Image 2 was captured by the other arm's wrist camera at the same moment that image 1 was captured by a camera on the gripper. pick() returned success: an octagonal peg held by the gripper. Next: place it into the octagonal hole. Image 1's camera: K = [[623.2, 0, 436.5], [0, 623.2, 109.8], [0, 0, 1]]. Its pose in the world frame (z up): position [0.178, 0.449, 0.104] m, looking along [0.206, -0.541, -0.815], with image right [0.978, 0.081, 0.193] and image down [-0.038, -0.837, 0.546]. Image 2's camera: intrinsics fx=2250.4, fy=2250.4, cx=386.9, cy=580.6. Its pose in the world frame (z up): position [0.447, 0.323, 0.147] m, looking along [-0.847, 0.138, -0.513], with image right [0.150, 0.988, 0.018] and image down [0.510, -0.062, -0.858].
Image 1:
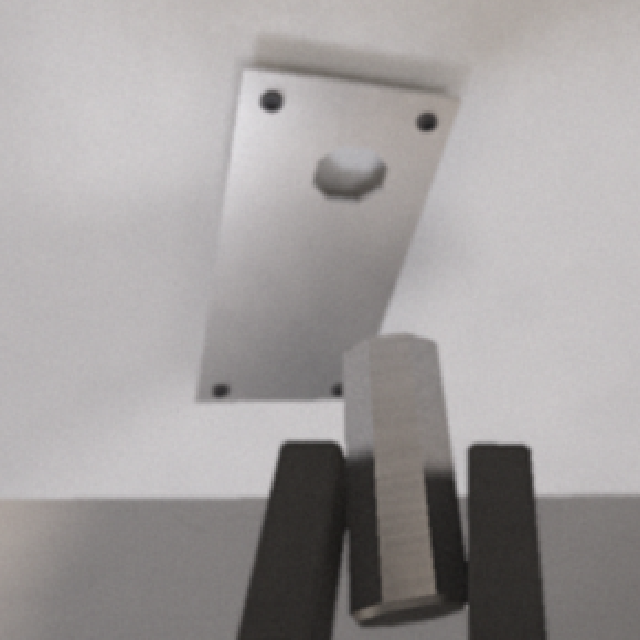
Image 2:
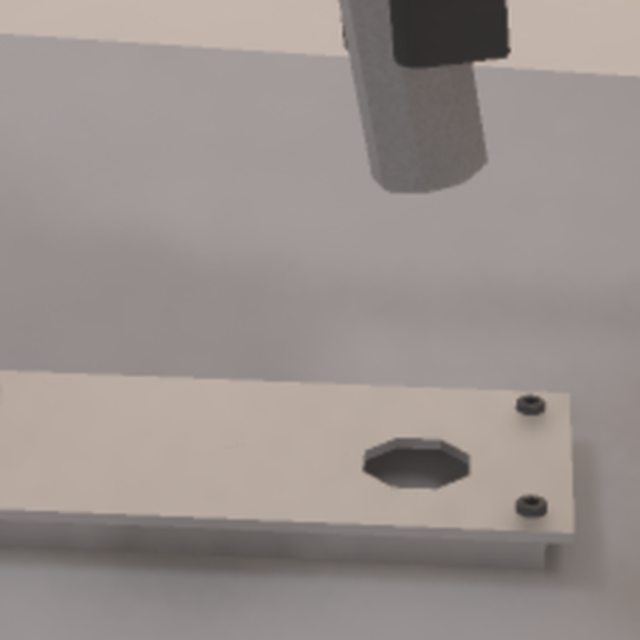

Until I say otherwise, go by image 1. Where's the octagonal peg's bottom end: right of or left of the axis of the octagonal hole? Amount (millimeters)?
right, 2.6 mm
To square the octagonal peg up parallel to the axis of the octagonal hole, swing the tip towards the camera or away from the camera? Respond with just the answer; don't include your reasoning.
away
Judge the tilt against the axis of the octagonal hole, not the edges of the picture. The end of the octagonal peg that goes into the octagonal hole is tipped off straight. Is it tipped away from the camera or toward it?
toward
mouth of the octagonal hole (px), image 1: (350, 176)
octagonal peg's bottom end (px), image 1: (391, 353)
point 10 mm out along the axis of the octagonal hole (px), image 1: (354, 210)
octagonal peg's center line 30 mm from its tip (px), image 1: (412, 614)
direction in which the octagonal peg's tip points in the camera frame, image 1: [-0.13, -0.69, 0.71]
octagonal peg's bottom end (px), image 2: (430, 174)
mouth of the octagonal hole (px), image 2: (416, 462)
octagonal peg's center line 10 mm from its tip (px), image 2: (417, 96)
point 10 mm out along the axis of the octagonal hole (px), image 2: (418, 395)
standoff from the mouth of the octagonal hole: 41.4 mm
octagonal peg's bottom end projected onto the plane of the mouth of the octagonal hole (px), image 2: (421, 471)
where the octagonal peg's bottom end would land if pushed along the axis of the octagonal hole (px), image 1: (363, 174)
